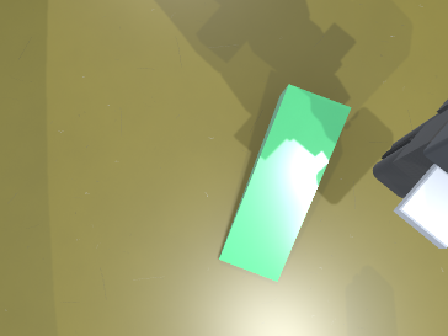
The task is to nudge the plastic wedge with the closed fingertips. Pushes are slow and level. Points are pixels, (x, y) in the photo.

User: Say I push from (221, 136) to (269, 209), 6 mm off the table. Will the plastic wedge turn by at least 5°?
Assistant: Yes.
